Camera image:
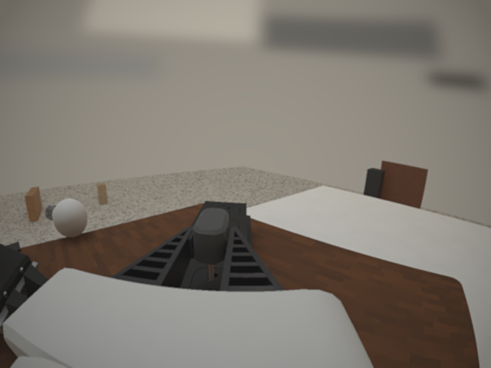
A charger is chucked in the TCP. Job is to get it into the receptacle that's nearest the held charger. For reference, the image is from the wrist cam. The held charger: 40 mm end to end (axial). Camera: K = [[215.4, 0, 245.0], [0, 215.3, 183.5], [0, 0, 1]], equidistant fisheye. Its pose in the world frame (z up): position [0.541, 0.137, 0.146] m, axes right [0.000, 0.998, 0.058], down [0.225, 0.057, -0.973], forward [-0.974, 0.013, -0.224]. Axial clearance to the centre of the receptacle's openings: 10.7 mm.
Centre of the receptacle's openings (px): (212, 283)
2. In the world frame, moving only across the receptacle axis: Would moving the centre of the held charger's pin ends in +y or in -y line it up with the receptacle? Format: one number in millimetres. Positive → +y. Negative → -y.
0.0
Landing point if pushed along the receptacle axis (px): (212, 283)
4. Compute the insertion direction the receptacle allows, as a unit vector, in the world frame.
[0.00, 0.00, -1.00]
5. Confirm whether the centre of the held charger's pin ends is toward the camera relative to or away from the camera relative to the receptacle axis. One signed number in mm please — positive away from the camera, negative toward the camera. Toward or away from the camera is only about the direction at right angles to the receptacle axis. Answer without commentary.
0.0
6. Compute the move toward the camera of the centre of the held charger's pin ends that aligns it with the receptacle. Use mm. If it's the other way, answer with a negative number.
0.0
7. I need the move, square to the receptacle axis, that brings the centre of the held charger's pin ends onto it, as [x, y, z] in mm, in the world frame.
[0.0, 0.0, 0.0]
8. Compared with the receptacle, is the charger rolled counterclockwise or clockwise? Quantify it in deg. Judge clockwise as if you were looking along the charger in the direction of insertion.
0°
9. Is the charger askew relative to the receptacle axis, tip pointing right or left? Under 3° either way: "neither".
neither
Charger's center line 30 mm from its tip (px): (212, 231)
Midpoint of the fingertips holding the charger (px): (212, 236)
